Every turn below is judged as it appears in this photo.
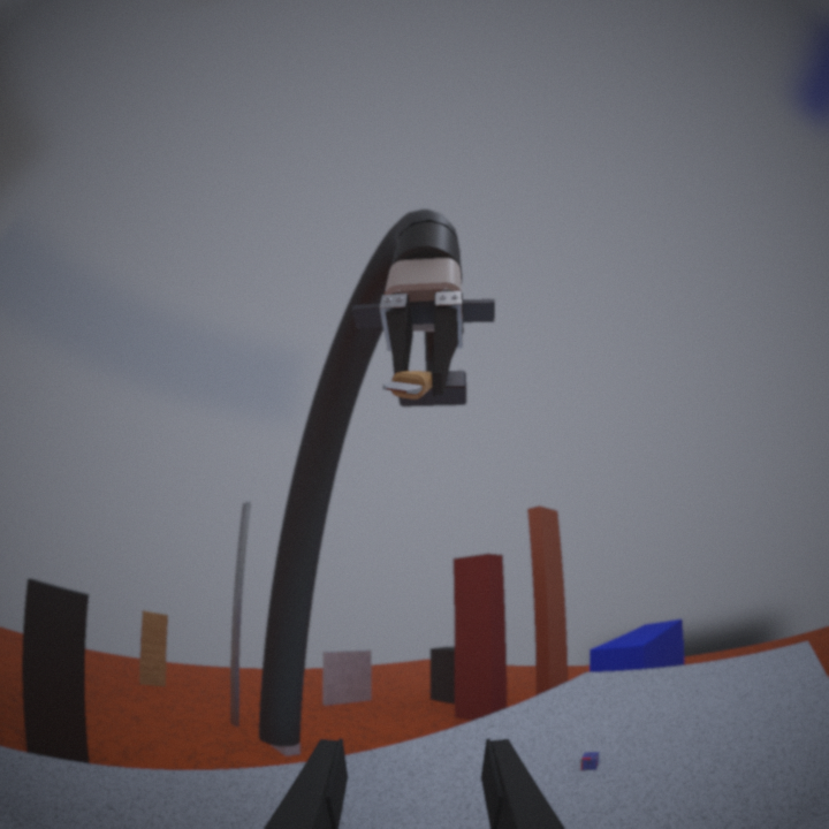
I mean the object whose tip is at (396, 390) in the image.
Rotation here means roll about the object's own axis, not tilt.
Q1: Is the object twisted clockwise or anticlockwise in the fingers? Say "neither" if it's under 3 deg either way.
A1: clockwise
